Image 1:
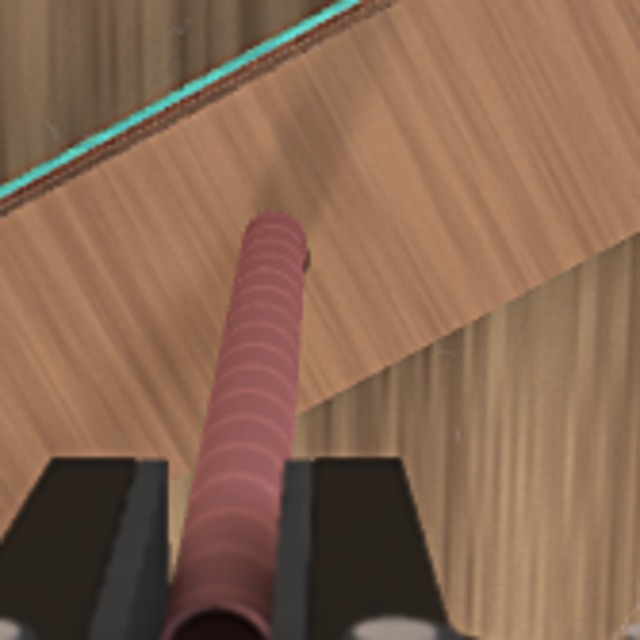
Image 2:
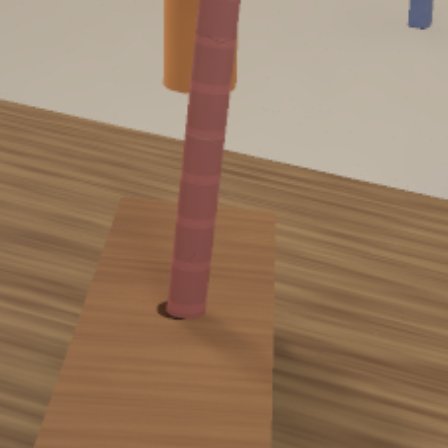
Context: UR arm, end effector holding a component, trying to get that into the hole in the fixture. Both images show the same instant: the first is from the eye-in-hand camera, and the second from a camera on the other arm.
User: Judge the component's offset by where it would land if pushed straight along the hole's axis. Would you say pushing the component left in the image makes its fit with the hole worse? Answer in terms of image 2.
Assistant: No

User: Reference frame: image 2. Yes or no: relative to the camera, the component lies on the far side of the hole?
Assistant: No

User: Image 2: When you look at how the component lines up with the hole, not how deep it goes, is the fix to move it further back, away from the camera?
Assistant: Yes

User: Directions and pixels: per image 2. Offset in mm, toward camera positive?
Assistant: 1.2 mm

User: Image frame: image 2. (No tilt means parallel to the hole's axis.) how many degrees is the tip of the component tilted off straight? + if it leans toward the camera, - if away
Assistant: +5°

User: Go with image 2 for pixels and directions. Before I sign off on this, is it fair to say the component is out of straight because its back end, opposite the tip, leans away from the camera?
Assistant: Yes
